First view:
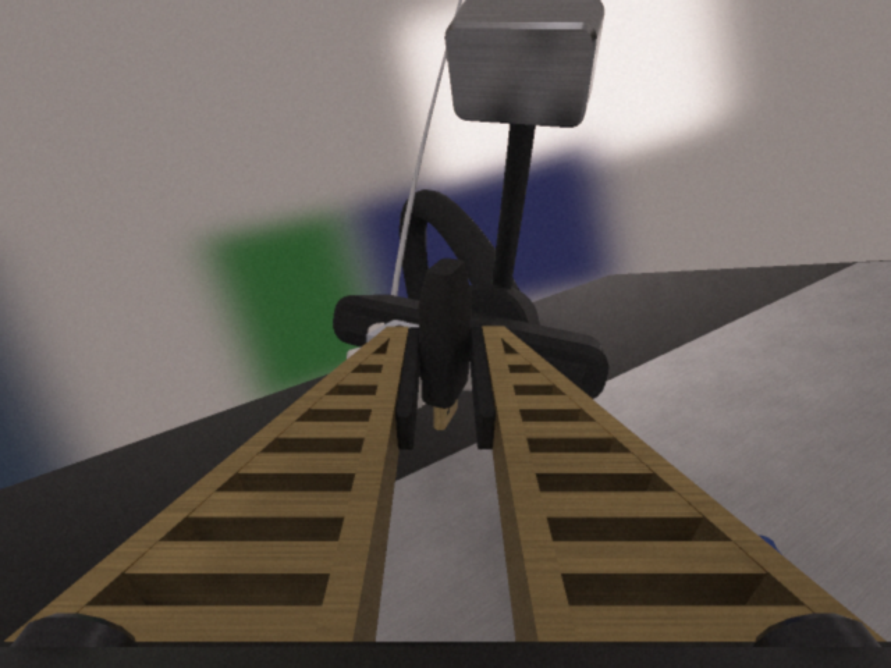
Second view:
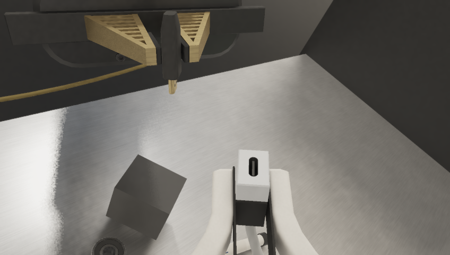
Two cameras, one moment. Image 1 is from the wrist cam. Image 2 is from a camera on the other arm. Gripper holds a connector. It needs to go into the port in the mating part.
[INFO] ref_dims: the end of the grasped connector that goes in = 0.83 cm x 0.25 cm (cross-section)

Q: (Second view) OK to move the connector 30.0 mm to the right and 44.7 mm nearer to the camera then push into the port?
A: No. Swing the connector's rear end 2 degrees to the left and 11 degrees nearer to the camera, pivoting on its leading end. Then make that move, and push it straight in.
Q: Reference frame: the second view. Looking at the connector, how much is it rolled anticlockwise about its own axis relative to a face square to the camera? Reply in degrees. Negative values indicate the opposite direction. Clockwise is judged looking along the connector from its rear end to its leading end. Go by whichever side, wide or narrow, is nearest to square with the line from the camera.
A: -11
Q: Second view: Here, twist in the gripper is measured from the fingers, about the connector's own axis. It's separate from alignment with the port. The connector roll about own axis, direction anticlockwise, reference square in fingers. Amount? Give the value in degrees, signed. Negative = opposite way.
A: -23
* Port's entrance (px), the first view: (395, 329)
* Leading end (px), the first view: (445, 417)
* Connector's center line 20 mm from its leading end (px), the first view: (445, 332)
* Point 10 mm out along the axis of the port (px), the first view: (397, 299)
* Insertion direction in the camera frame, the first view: [-0.09, 0.93, 0.35]
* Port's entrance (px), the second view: (253, 166)
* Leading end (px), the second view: (173, 90)
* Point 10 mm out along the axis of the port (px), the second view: (255, 145)
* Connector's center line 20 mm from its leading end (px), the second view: (171, 45)
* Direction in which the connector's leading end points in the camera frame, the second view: [-0.04, 0.87, 0.50]
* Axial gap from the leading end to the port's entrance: 1.1 mm
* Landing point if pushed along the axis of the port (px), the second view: (173, 92)
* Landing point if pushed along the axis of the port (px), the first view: (445, 422)
